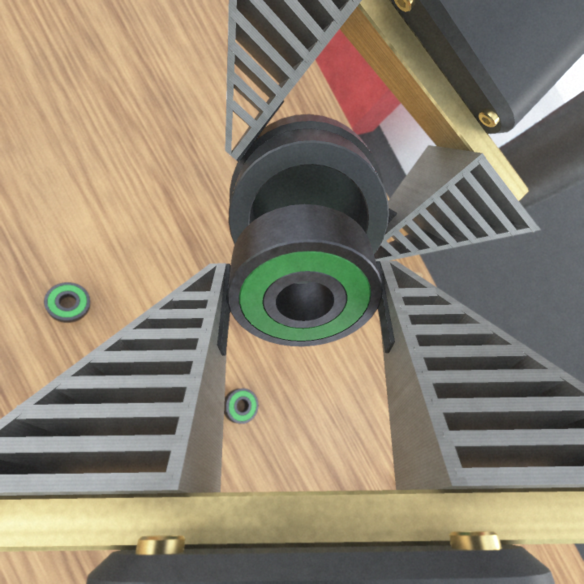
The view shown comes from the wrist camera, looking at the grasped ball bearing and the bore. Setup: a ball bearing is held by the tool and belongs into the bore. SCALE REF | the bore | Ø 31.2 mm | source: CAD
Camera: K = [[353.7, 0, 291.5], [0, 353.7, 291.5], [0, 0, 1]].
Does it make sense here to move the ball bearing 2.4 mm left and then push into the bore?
Not yet. That move goes the wrong way. Swing the ball bearing's back end 9.1 deg to the near side, pivoting on its leading end. Shift the ball bearing 2.4 mm right. Then slide it straight in.
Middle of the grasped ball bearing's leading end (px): [302, 265]
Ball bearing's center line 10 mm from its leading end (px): [304, 297]
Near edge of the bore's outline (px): [303, 165]
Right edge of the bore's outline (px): [367, 219]
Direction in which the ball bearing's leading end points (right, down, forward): [-0.03, -0.72, 0.69]
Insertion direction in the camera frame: [-0.01, -0.60, 0.80]
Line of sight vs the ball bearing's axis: 41.7 deg
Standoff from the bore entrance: 18.9 mm
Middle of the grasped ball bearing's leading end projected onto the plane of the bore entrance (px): [299, 226]
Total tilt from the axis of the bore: 9.2 deg
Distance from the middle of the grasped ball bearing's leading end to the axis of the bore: 2.4 mm
